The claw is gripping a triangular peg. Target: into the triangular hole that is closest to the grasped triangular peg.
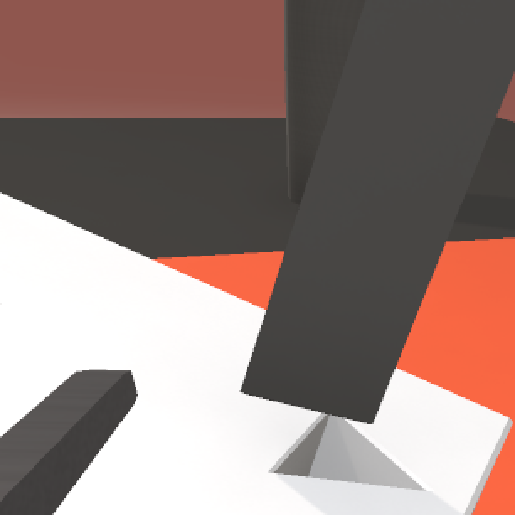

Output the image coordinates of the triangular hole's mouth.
(346, 453)

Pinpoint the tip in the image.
(308, 390)

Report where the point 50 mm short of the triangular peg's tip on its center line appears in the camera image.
(394, 149)

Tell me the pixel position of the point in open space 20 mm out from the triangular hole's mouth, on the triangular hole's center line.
(378, 367)

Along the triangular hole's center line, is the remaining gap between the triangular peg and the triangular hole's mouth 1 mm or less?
No

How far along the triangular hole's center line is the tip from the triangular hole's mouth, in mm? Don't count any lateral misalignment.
9.4 mm

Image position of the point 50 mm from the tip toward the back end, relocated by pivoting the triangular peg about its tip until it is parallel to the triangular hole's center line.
(391, 144)

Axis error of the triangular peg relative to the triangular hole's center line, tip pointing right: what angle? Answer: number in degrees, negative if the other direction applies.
-1

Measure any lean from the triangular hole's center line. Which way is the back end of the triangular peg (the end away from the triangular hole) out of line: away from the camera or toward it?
Toward it

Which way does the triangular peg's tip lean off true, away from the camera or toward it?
Away

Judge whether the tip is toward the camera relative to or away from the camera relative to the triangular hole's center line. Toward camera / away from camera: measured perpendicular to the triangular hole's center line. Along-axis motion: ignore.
Away

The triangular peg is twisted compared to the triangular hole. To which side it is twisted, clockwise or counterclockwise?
Clockwise

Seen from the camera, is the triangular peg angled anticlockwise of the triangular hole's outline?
No
